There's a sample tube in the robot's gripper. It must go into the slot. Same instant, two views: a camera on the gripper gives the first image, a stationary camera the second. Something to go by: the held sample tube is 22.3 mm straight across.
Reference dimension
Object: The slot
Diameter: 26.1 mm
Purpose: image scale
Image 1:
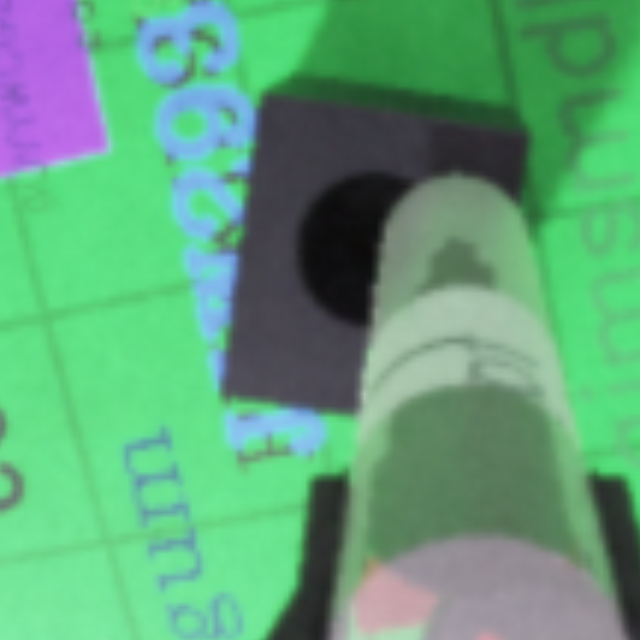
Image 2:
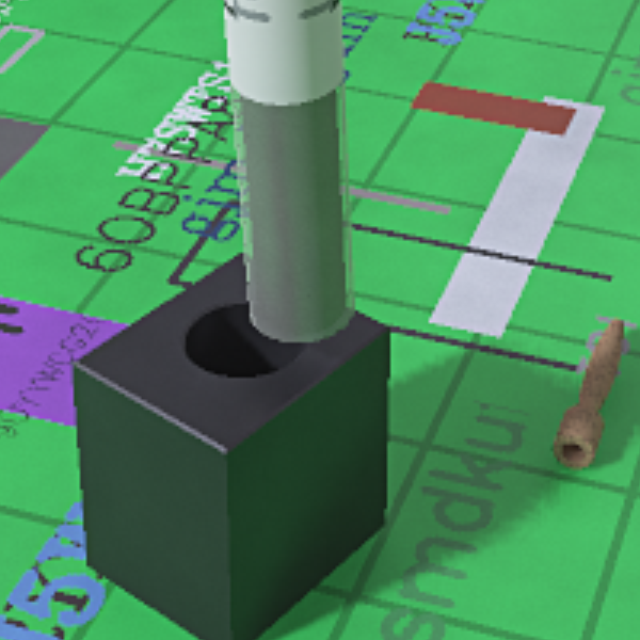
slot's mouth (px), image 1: (376, 251)
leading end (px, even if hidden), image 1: (455, 244)
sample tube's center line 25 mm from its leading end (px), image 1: (458, 289)
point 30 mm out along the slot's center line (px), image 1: (368, 289)
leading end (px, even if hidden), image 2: (302, 311)
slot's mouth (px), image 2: (245, 337)
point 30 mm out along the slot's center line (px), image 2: (242, 222)
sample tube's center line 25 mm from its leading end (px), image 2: (296, 218)
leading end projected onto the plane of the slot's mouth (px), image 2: (302, 348)
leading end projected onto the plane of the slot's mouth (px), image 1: (454, 233)
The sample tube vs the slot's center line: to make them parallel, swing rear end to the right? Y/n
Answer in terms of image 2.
yes
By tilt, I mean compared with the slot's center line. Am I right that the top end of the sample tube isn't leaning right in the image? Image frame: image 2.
Yes
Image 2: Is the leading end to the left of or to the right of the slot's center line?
right
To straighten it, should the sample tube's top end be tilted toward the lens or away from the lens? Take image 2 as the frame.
Away from the lens, 3.7 degrees.
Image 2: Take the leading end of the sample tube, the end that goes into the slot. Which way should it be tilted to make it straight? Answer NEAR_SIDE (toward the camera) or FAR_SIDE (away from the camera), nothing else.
NEAR_SIDE
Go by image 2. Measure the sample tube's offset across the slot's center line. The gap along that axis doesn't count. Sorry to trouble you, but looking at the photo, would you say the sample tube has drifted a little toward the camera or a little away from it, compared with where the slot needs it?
toward
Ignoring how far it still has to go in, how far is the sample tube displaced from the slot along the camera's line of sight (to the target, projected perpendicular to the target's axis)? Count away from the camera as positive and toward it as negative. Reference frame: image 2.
-4.5 mm
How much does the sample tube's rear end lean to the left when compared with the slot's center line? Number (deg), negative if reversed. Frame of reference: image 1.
0.2
